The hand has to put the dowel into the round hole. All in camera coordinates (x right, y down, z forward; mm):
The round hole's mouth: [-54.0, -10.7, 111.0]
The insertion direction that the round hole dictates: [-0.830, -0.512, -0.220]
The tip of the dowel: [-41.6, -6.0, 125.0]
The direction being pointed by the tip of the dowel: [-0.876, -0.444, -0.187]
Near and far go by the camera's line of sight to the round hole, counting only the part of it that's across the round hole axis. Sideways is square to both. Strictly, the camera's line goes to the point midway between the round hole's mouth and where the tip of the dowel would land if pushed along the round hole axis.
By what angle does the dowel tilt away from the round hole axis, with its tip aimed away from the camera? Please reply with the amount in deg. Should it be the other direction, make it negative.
3

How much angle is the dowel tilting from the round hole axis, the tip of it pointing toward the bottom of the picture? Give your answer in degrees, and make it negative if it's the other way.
4

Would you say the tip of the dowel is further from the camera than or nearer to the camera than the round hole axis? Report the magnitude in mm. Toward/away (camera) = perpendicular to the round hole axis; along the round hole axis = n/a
Further, 10.3 mm

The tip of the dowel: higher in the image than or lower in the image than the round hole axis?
Higher
